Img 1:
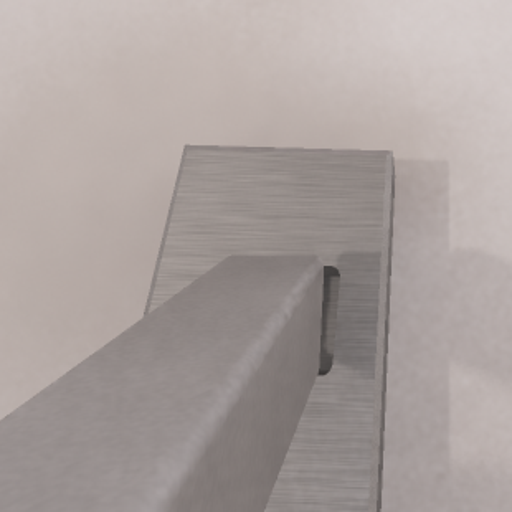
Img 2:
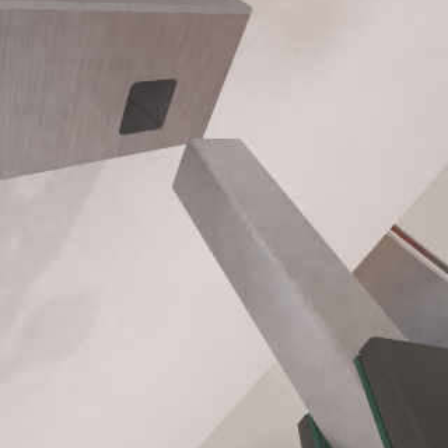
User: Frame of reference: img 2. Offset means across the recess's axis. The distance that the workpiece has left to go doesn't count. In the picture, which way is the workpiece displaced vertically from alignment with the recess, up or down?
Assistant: Down
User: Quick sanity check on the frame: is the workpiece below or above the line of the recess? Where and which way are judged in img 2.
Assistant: Below
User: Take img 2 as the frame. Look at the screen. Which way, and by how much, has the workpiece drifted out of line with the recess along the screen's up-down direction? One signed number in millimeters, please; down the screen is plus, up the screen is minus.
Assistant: +1.0 mm
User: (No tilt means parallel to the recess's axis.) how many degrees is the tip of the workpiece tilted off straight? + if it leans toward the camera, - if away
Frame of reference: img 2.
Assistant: -13°
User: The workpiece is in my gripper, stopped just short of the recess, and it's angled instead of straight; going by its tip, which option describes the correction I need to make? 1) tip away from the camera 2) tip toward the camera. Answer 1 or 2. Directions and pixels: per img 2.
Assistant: 2
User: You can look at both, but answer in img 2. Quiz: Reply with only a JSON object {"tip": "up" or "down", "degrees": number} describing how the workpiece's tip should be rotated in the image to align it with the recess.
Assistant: {"tip": "down", "degrees": 9}
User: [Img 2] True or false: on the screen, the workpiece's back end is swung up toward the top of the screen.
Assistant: False
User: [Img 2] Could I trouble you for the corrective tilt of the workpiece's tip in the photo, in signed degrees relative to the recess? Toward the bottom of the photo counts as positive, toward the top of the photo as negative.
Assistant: +9°
